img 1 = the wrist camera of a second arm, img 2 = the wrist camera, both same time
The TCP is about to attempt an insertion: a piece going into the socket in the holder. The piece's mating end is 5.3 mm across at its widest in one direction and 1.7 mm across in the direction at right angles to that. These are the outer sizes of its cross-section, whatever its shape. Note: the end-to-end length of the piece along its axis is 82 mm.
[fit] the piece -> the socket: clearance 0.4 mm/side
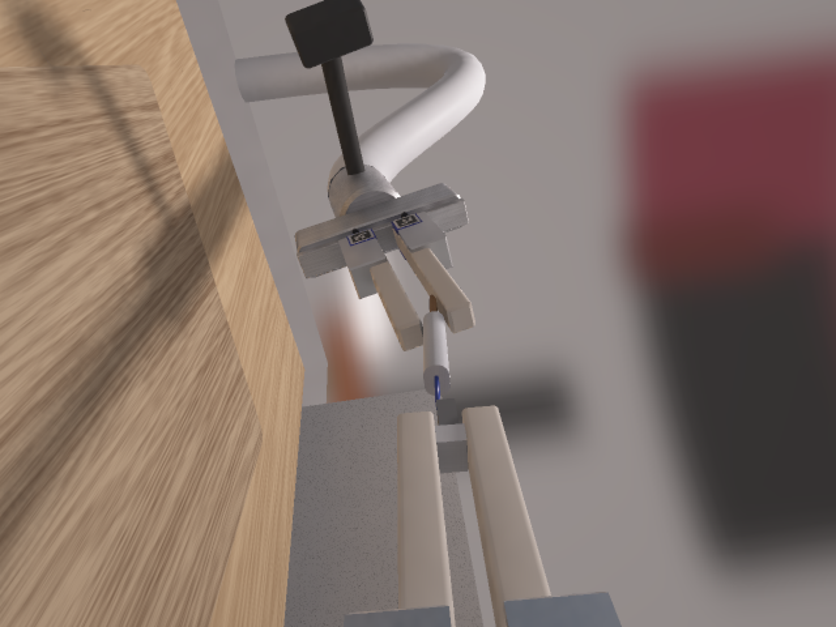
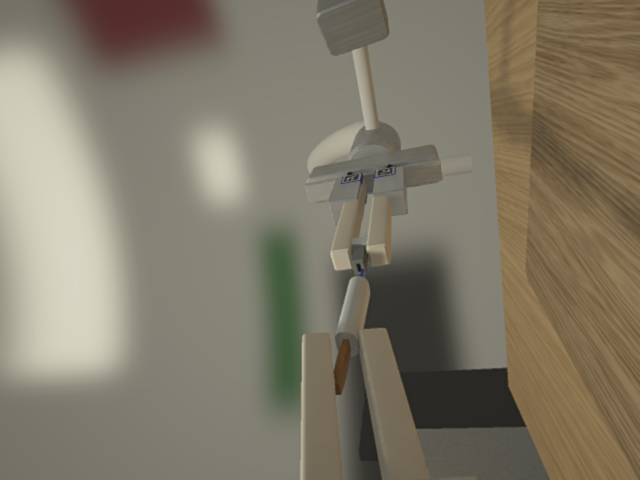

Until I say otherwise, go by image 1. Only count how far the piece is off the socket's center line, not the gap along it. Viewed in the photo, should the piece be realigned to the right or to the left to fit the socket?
Right
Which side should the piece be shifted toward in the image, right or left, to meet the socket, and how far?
Right, 2.7 mm
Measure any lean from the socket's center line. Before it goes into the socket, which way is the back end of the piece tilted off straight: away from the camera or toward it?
The back end is tilted 2° toward the camera.
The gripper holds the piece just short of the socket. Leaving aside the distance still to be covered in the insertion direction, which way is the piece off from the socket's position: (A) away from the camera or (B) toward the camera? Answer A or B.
A
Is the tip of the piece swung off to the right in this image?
No.
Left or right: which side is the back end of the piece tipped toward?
Right
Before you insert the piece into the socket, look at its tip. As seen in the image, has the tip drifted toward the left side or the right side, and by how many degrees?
The left side, 3 degrees
